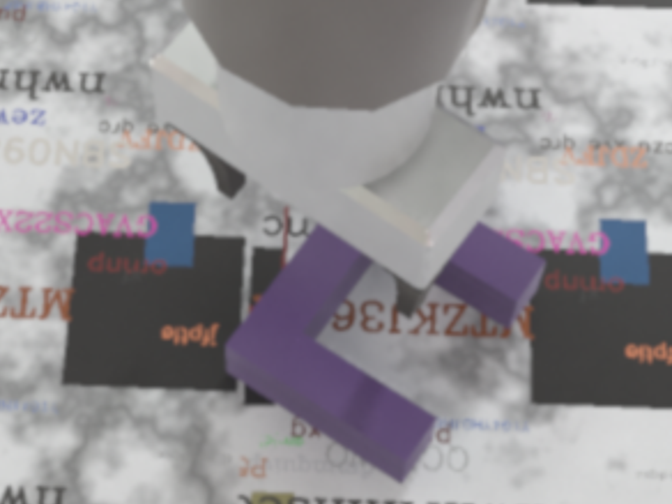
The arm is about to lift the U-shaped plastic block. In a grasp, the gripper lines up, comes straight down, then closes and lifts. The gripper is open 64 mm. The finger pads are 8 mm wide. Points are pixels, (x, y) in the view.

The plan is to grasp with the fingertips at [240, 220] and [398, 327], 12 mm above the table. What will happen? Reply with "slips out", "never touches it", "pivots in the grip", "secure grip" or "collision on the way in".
secure grip
